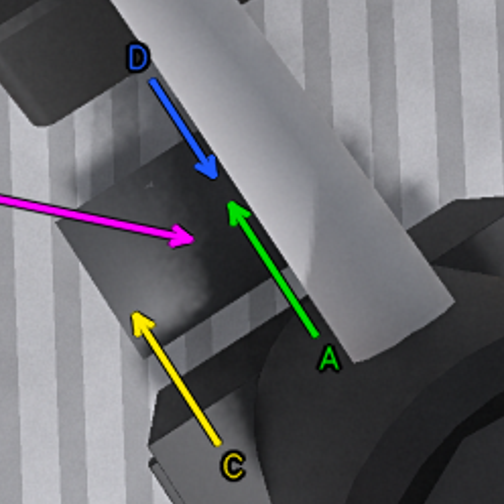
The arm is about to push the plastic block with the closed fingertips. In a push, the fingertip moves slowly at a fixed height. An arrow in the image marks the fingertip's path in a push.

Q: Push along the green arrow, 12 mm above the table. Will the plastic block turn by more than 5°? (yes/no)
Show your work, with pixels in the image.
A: The push goes from [315, 334] to [231, 205].
In the image, it goes mostly up.
The center of mass is at [180, 236].
The push's line passes right of the center of mass.
Pushing up, right of the center of mass, turns it counterclockwise.
Answer: yes
